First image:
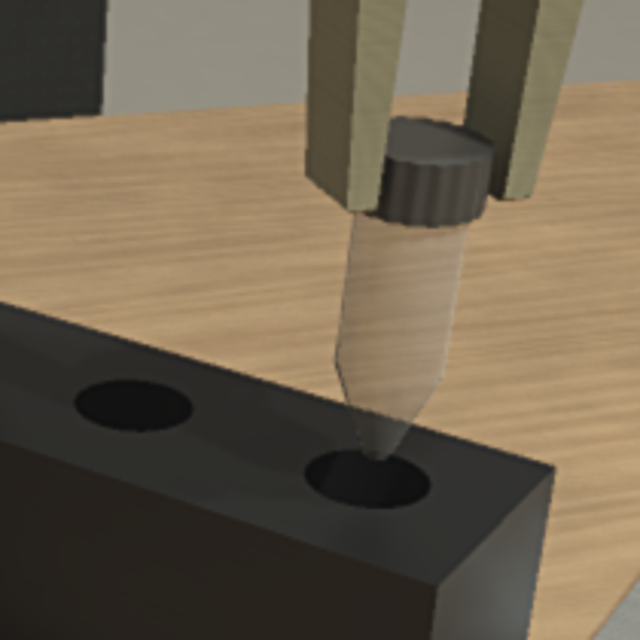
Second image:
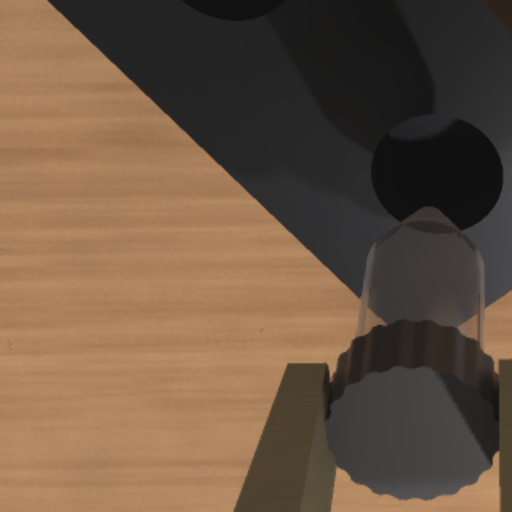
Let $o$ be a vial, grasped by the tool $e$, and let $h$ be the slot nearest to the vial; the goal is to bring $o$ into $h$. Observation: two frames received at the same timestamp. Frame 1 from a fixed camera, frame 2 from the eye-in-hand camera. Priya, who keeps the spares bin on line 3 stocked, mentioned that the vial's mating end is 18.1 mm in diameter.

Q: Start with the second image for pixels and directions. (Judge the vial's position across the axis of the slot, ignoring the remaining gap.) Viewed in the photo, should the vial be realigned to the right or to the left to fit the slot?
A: Right
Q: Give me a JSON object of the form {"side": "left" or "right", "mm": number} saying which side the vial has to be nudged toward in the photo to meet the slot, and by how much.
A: {"side": "right", "mm": 1}
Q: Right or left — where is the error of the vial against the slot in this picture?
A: Left
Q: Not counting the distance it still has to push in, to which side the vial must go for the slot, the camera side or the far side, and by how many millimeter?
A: To the camera side, 4 mm.
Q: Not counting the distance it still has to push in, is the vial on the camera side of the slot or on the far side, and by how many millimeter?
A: On the far side, 4 mm.
